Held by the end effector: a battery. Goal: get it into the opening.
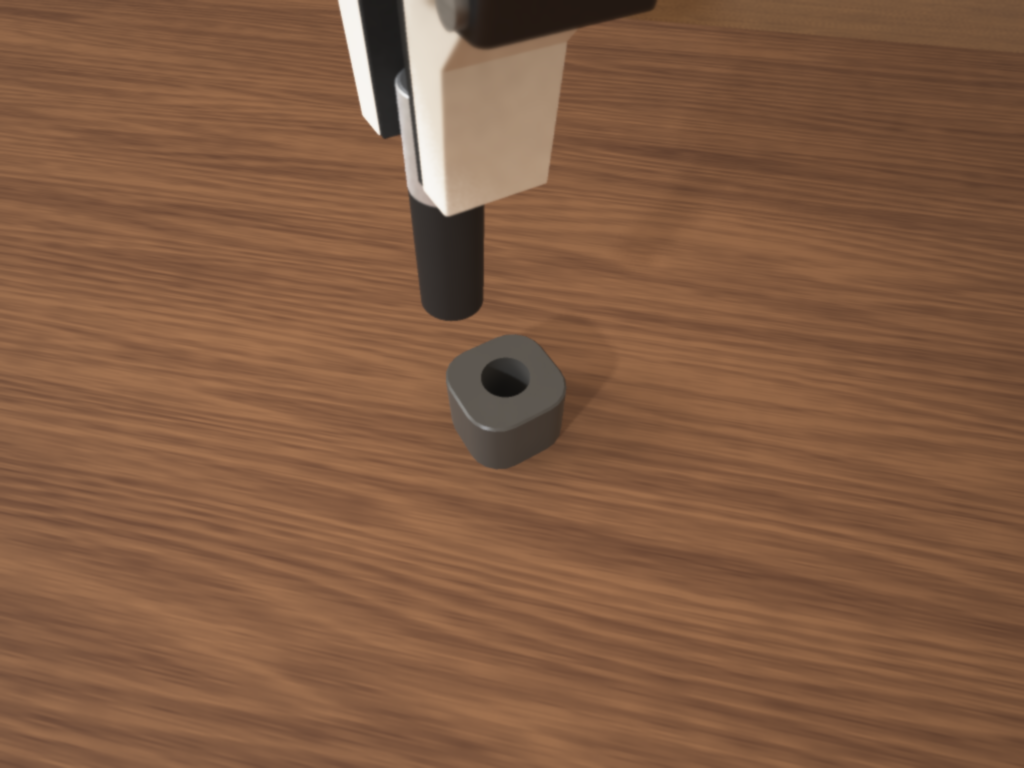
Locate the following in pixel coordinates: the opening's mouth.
(505, 377)
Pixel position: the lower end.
(452, 298)
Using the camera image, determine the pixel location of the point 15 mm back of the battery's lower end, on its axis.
(449, 248)
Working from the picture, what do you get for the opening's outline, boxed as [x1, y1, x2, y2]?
[480, 357, 530, 397]
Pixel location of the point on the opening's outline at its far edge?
(503, 357)
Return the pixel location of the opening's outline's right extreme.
(530, 375)
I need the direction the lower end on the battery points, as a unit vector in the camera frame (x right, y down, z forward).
[-0.05, 0.58, 0.82]
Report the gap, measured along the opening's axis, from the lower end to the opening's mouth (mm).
41.7
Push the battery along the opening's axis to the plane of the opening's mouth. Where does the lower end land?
(464, 400)
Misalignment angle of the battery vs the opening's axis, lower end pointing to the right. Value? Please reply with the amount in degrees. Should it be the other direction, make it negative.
-3
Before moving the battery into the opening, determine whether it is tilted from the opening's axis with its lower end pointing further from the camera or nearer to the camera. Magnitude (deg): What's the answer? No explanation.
1 deg further
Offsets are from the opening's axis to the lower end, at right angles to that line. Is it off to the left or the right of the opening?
left
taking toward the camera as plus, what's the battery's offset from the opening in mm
+7.4 mm
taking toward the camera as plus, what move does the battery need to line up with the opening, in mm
-7.4 mm
